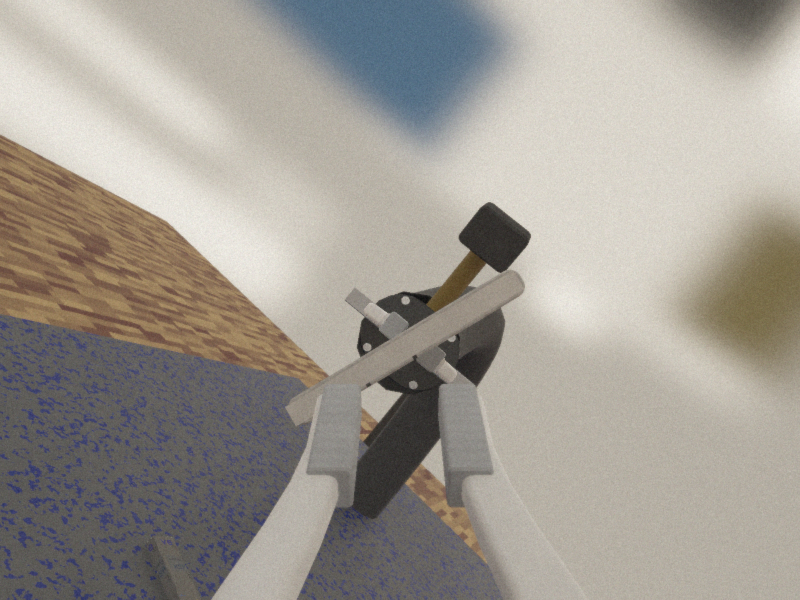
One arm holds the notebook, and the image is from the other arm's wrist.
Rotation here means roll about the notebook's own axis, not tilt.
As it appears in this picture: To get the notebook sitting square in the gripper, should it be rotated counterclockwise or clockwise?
counterclockwise

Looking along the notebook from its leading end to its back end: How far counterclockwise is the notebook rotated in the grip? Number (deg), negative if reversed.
-20

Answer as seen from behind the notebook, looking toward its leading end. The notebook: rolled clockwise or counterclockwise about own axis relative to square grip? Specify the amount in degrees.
counterclockwise, 20°
